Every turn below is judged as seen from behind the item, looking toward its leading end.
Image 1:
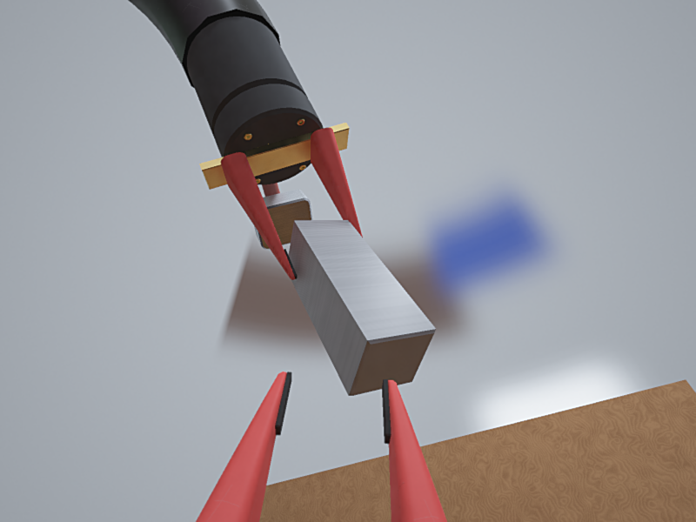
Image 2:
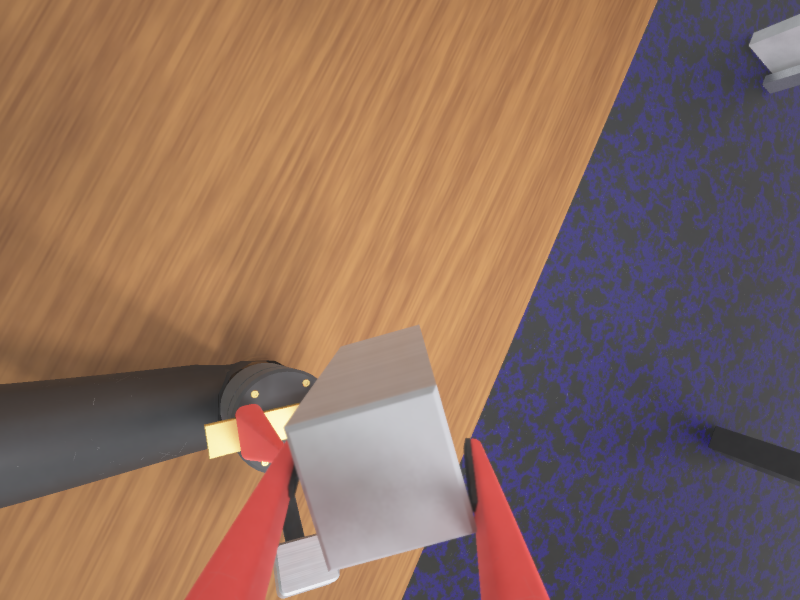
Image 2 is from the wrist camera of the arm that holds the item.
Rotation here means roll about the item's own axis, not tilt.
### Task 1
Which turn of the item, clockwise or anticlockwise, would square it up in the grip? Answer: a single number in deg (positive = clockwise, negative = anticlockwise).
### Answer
+20
